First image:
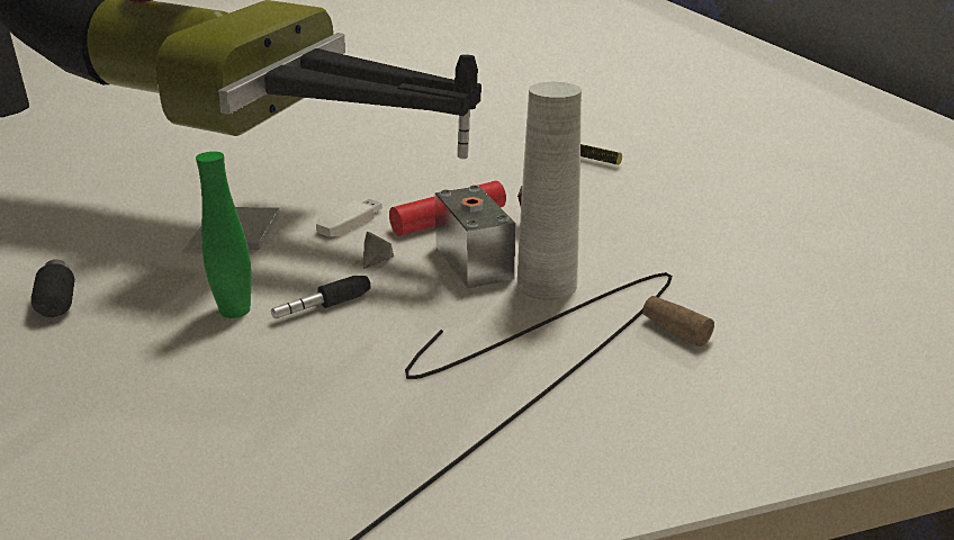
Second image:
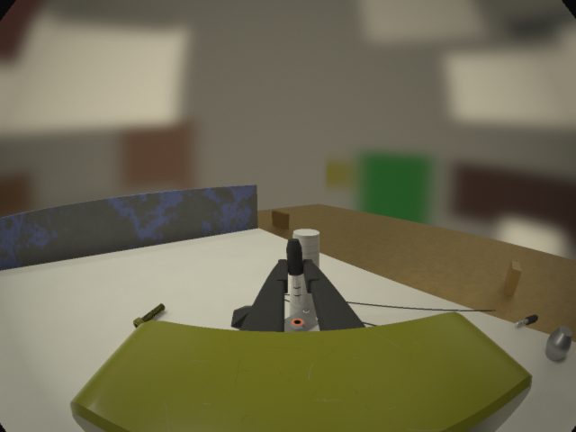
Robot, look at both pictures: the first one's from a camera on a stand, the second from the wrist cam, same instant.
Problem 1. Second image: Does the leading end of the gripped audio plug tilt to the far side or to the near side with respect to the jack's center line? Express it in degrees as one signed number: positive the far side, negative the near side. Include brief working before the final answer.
If it were straight, the gripped audio plug would be seen about 56° from end-on
It's seen about 57° from end-on
Its top leans 57 - 56 = 1° to the far side, so its leading end points to the near side
Final answer: -1

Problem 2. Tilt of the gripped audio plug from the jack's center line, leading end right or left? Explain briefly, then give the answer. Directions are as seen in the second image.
Leading end at (298, 303)
50 mm back along its center line: (294, 250)
If it were straight, that would be at (299, 250)
The difference has a component of 5.5 px left
At about 1.26 px/mm, that's 5.5 / 1.26 = 4.4 mm
Its top leans asin(4.4 / 50) = 5° that way, so its leading end points right
Final answer: right

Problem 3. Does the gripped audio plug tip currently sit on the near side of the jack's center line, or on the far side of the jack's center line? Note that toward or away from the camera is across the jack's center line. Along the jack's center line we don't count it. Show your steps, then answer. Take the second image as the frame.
The second image: leading end at (298, 303), jack at (297, 322)
The first image: leading end at (462, 158), jack at (472, 201)
Let g be the gap along the axis, d the offset away from the second image's camera, and s the offset to the right in the second image
s ≈ 0.1 mm
In the second image it looks 17.0 mm out along the axis: 0.78 g + 0.63 d = 17.0
In the first image it looks -5.4 mm across the axis (right is positive): 0.91 d - 0.41 s = -5.4
Solving: g = 26.6 mm, d = -5.9 mm
Final answer: near side
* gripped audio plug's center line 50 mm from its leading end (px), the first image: (466, 71)
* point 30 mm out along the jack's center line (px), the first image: (471, 154)
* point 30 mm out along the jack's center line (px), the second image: (298, 296)
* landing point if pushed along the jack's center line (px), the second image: (297, 325)
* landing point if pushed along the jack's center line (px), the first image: (463, 200)

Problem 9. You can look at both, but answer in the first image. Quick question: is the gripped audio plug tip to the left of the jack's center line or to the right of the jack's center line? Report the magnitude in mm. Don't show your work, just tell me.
left, 5.4 mm

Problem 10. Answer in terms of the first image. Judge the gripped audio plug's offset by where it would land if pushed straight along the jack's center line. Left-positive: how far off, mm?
5.4 mm

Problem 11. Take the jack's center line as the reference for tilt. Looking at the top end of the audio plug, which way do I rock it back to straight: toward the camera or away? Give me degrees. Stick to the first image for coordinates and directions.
Toward the camera, 4°
